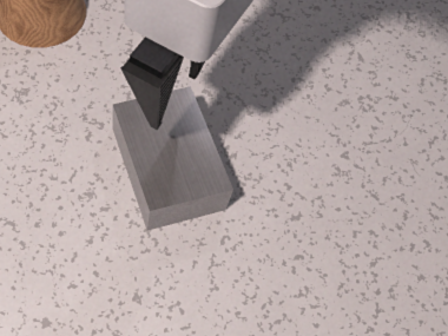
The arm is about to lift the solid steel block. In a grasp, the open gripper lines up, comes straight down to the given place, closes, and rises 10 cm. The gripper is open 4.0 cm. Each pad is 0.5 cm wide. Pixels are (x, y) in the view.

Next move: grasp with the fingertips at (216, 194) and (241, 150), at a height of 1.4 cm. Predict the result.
A finger hits the solid steel block on the way in.
